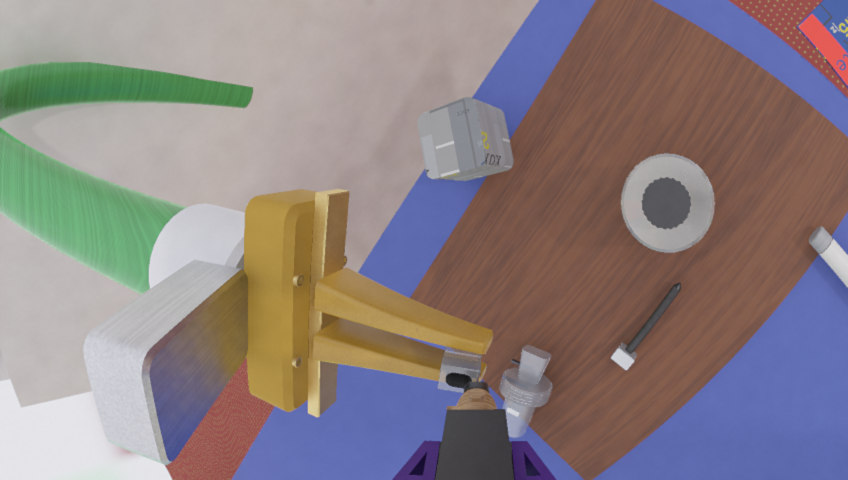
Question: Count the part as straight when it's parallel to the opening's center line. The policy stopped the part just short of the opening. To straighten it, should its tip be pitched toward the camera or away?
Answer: Its tip should be pitched toward the camera.
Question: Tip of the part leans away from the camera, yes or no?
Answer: Yes
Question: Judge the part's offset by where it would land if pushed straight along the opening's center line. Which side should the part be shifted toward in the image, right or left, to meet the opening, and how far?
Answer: Left, 5.8 mm
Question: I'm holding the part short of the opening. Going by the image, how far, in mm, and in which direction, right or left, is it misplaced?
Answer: 5.8 mm, right
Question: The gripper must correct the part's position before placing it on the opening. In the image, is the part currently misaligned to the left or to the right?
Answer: To the right
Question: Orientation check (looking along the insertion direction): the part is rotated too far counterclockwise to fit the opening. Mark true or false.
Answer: True
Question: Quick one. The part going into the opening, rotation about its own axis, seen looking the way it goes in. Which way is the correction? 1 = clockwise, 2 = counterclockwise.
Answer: 1
